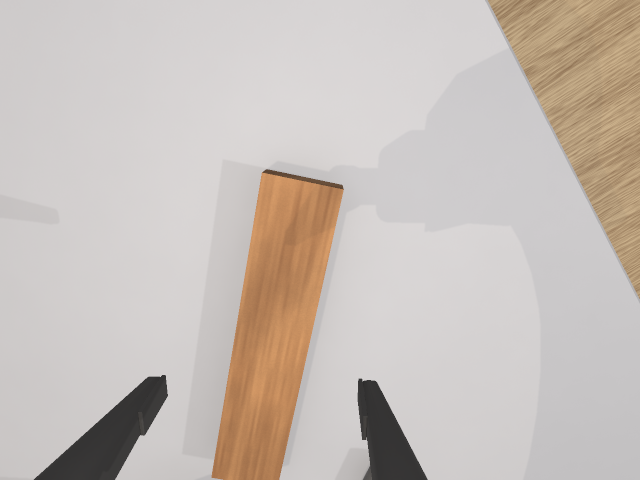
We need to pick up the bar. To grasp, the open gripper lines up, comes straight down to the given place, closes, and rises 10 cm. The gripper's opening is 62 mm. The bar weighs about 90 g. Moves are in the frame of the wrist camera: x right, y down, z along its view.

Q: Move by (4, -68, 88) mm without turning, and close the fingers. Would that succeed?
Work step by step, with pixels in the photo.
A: Open fingertips: (236, 202) and (351, 203)
Their height above the table: 11 mm
Way in: clear.
The fingers overlap it by 7 mm from their tips.
Width at the pads: 44 mm
Once gripped, the pads press on it about 10° from head-on.
Weight: about 90 g
Center of mass: (272, 341), 87 mm horizontally from the middle of where it's gripped
The pads can hold that.
Answer: Yes
